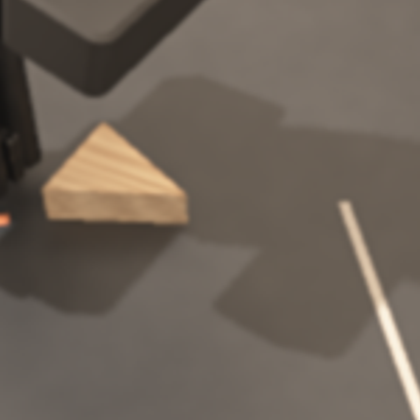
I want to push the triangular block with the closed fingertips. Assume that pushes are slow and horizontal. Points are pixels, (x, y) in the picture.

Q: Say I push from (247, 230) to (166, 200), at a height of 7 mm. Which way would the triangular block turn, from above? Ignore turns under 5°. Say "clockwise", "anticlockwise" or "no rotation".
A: no rotation
